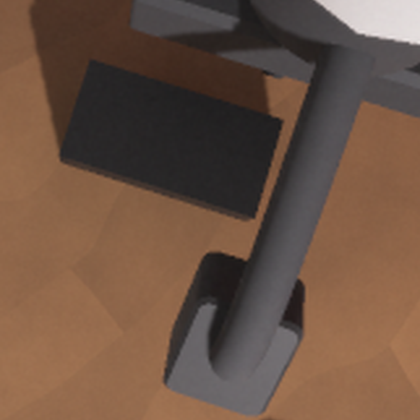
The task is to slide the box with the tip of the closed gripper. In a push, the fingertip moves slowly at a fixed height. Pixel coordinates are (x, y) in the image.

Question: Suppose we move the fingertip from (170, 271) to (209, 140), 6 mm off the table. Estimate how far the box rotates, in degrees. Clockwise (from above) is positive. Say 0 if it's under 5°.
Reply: -36
